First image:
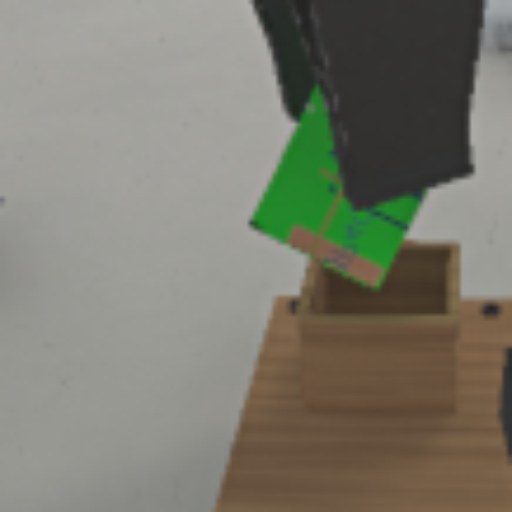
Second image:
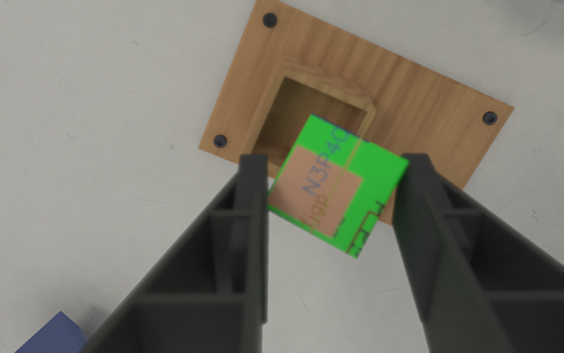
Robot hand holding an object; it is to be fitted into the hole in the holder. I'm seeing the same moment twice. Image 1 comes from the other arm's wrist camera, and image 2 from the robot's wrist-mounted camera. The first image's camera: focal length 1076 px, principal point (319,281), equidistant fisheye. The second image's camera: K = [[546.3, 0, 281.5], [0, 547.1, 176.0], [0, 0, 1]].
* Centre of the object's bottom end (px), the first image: (319,247)
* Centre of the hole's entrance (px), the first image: (382,278)
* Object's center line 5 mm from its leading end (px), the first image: (333,219)
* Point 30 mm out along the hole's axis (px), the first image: (376,118)
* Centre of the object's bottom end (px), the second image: (338,199)
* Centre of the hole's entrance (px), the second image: (307,133)
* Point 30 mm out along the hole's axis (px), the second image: (311,182)
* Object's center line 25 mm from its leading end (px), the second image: (334,186)
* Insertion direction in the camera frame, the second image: [0.02, -0.41, 0.91]
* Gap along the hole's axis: 13 mm
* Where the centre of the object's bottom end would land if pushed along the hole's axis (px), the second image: (334,178)
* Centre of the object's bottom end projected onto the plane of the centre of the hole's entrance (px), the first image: (324,314)
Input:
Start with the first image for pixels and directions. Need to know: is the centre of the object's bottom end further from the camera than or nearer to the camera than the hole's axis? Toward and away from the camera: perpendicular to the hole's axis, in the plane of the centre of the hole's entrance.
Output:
Nearer
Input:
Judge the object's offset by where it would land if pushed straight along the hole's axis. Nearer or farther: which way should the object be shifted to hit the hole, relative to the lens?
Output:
Farther
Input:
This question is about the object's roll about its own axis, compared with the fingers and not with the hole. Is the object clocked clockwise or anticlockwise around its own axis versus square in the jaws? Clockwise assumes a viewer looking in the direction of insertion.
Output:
Clockwise
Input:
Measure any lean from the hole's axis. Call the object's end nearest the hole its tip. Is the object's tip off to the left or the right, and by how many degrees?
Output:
The left, 29.0°
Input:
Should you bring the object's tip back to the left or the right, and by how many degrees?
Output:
The right, 29.0°
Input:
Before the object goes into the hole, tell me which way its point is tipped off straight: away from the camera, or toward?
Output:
Toward
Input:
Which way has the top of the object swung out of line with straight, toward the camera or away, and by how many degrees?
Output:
Away from the camera, 17.6°
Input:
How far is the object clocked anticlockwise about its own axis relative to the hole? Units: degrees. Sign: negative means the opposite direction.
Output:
-3.2
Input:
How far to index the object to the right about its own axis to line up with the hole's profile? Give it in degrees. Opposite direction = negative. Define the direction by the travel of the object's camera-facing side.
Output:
3.2
